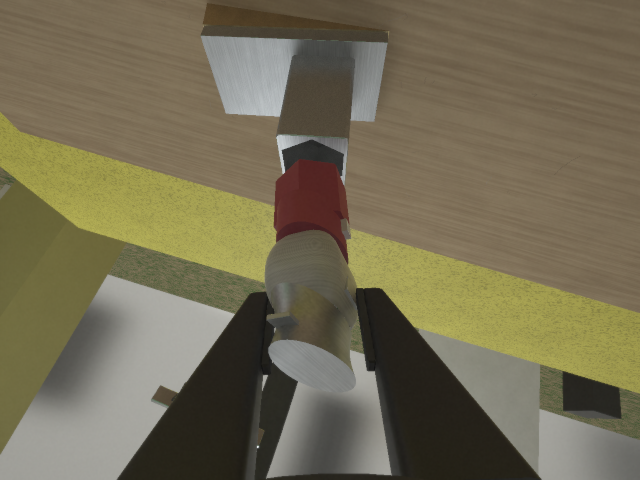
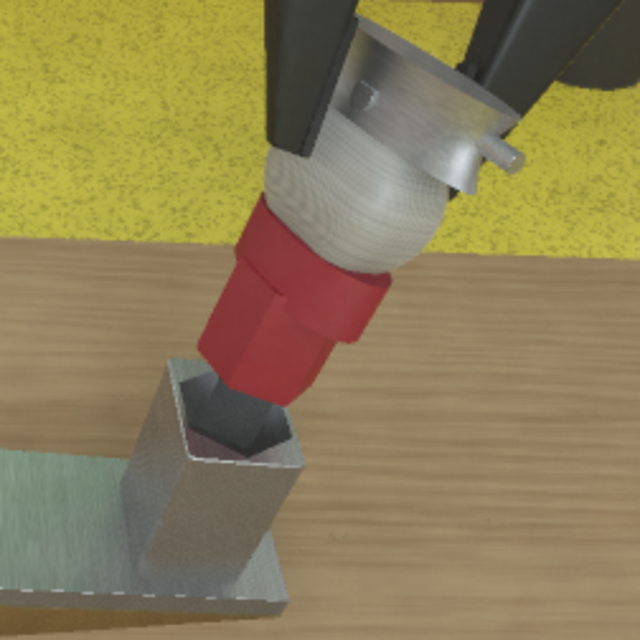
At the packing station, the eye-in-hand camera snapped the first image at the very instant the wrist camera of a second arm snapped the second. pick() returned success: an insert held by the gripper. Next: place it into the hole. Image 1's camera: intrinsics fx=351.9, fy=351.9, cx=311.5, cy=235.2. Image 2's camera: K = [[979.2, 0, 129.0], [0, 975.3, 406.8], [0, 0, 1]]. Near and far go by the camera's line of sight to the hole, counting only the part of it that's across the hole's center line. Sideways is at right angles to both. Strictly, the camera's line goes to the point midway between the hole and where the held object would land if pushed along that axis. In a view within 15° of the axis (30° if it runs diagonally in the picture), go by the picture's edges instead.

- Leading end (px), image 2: [252, 369]
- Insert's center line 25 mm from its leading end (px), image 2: [298, 284]
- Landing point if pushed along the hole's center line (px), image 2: [235, 404]

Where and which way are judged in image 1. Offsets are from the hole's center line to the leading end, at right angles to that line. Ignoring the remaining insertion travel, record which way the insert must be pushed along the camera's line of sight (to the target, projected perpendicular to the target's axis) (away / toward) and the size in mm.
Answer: Away, 2.2 mm
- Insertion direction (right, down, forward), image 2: [-0.25, 0.68, 0.69]
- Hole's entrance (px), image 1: [313, 163]
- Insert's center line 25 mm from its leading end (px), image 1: [312, 227]
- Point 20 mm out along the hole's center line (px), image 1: [308, 199]
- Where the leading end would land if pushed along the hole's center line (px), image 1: [314, 160]
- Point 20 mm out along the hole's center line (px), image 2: [262, 353]
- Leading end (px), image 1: [311, 183]

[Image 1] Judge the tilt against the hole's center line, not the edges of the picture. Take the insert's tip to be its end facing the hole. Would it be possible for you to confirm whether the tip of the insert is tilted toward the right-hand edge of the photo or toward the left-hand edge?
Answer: It is tilted toward the left-hand edge.

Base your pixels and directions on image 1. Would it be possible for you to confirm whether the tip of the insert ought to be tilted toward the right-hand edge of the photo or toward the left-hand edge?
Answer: It ought to be tilted toward the right-hand edge.
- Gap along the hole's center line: 12.7 mm

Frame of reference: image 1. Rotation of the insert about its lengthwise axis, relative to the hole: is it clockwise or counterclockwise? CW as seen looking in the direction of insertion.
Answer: Counterclockwise
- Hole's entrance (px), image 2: [235, 410]

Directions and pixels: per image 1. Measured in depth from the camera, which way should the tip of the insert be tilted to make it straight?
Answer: Toward the camera

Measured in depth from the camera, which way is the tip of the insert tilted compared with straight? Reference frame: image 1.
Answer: Away from the camera

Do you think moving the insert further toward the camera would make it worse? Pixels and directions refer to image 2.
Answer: No
